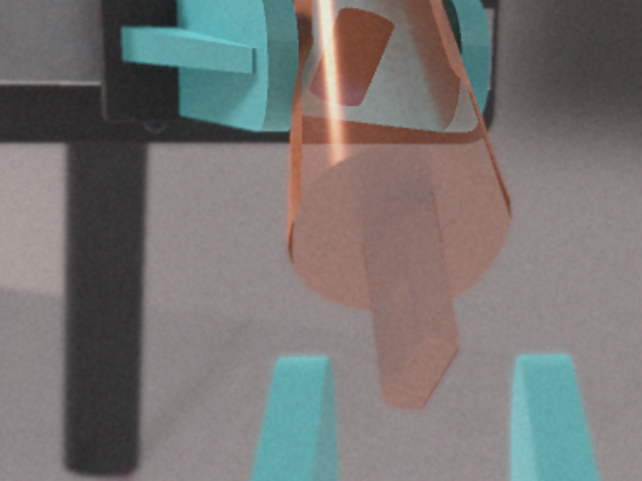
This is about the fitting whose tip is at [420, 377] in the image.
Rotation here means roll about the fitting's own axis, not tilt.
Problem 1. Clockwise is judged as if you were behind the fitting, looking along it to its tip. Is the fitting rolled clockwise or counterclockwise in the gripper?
counterclockwise

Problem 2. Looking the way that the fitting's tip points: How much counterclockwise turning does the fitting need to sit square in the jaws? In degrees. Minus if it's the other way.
-11

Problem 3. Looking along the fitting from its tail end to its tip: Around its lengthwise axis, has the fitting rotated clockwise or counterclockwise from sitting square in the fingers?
counterclockwise
